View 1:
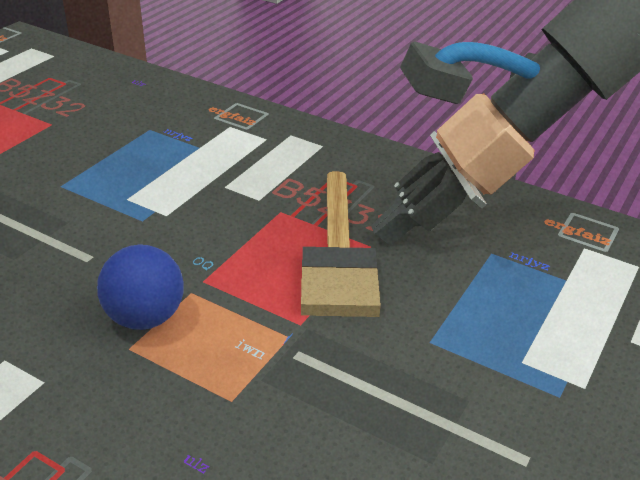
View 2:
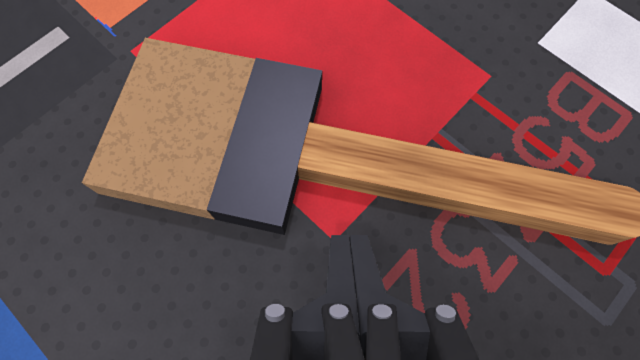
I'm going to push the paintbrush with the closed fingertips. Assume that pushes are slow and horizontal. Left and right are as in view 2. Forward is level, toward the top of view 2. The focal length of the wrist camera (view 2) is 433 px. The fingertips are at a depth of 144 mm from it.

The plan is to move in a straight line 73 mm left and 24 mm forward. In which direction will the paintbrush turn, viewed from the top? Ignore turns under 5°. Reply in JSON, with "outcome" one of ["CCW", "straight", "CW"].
{"outcome": "straight"}
